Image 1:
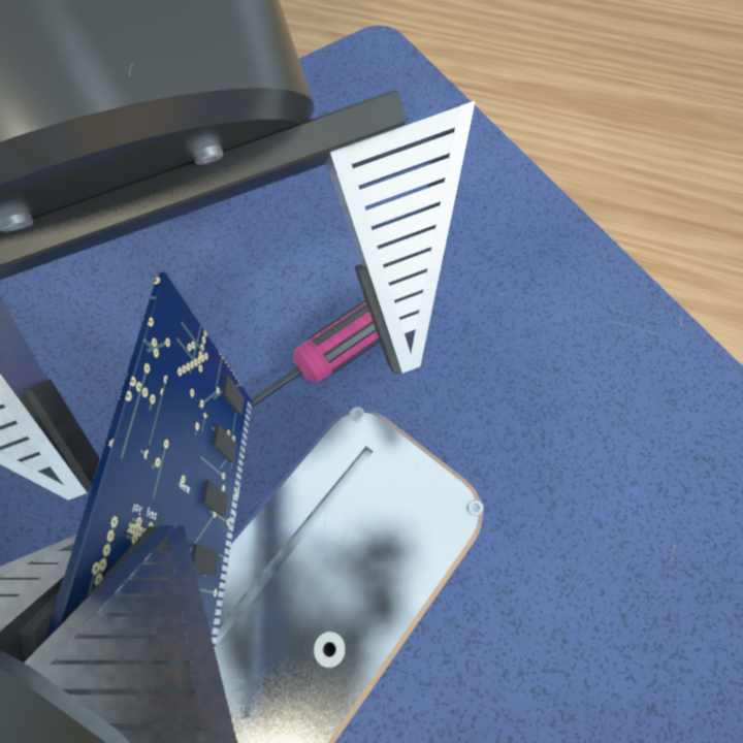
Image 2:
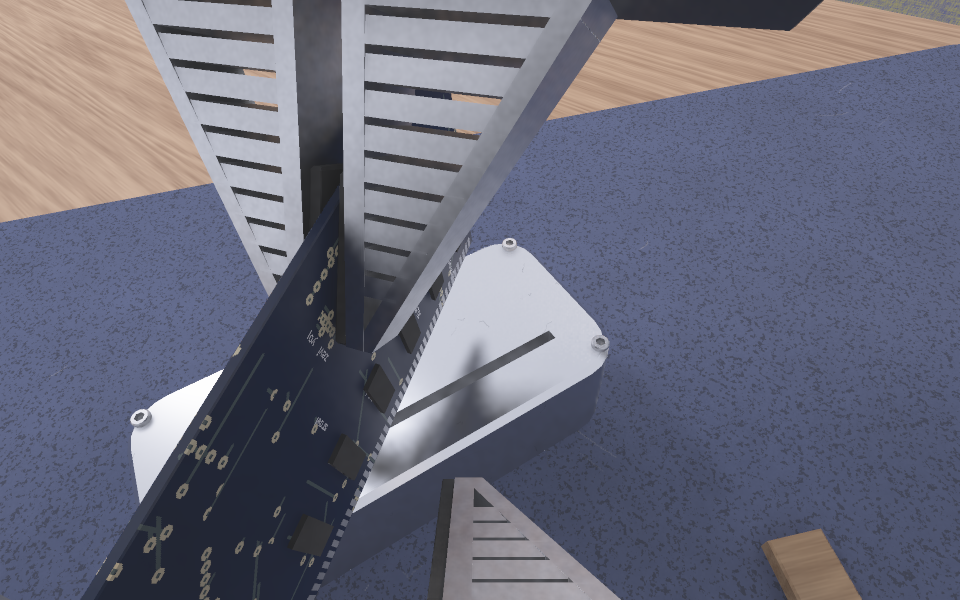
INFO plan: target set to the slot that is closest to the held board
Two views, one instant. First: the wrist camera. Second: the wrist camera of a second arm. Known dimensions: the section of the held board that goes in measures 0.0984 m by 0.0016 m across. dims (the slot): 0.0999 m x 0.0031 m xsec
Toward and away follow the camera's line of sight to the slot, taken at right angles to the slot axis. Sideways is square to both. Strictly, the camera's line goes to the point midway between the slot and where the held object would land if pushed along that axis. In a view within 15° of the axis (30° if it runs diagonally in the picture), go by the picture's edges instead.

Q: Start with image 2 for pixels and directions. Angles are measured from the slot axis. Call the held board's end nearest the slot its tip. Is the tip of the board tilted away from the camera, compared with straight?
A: Yes

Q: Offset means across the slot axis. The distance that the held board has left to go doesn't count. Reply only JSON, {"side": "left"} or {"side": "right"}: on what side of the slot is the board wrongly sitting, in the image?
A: {"side": "right"}

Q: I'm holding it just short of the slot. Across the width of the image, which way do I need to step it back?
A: To the left.

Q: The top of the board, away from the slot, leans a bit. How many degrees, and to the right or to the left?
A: 5° to the left

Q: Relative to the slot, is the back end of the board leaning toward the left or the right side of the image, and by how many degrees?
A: Toward the left side, 5 degrees

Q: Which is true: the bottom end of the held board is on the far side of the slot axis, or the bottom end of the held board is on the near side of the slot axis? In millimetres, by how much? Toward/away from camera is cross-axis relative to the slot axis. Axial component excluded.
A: near side, 7 mm

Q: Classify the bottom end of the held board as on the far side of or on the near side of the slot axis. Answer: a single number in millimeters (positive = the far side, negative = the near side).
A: -7

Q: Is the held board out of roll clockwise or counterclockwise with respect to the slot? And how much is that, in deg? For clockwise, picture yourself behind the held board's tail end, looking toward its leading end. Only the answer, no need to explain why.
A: counterclockwise, 39°
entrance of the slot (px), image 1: (260, 582)
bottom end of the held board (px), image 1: (224, 572)
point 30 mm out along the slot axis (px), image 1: (227, 593)
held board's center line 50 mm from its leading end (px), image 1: (119, 538)
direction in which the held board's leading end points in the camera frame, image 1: [0.07, 0.49, 0.87]
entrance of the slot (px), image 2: (390, 421)
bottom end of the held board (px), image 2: (393, 410)
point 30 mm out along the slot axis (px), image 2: (363, 356)
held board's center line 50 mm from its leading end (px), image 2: (320, 300)
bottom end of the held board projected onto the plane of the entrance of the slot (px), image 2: (405, 440)
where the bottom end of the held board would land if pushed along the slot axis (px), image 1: (241, 569)
